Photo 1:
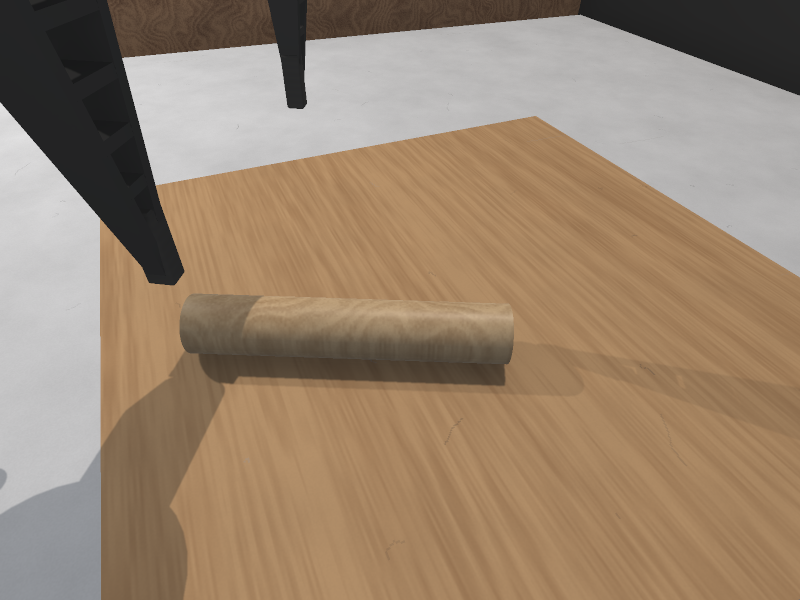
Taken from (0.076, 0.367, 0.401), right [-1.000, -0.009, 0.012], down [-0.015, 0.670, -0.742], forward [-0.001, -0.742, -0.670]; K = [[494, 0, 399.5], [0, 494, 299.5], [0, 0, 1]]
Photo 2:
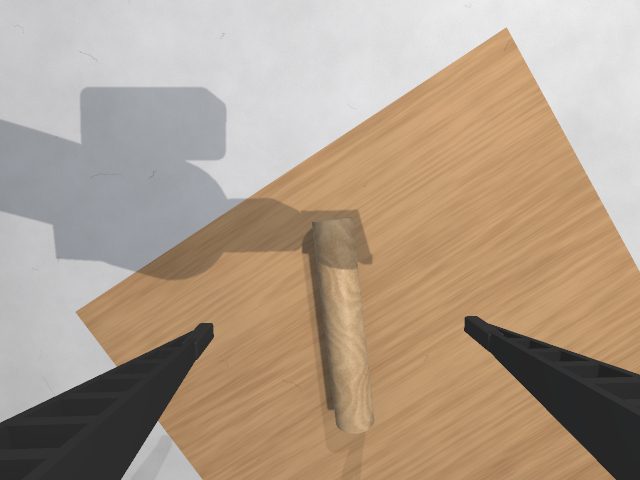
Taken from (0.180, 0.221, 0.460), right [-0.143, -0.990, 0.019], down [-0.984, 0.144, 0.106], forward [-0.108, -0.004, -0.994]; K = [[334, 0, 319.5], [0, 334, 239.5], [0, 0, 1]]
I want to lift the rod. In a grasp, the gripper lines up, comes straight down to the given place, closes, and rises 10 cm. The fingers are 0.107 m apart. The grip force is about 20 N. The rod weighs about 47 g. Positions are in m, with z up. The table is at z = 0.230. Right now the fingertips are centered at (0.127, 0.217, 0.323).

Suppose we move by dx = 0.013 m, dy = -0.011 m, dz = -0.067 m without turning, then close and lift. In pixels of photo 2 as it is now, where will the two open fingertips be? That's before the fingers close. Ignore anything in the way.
(260, 267) and (431, 263)

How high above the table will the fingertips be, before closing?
0.025 m

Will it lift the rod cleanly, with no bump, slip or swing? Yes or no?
No
